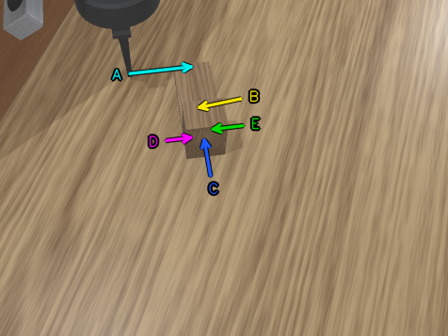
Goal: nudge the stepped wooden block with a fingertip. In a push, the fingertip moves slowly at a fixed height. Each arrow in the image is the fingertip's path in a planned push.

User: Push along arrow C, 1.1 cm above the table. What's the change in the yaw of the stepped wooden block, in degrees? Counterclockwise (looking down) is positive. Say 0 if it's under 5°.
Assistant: 0
